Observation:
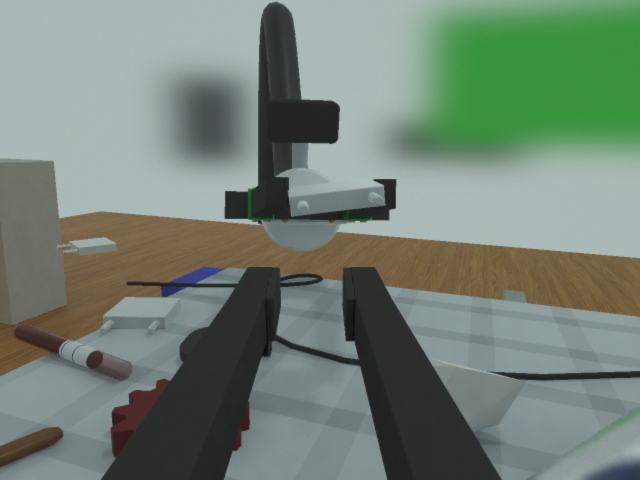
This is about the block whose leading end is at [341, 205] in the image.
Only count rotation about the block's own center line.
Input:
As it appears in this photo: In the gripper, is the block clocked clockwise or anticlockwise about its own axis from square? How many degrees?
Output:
Anticlockwise, 8 degrees
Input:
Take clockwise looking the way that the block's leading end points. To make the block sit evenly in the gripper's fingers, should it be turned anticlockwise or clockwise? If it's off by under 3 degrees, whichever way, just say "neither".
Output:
Anticlockwise
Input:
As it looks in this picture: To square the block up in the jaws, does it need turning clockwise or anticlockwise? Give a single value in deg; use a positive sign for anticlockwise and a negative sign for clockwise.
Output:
-8
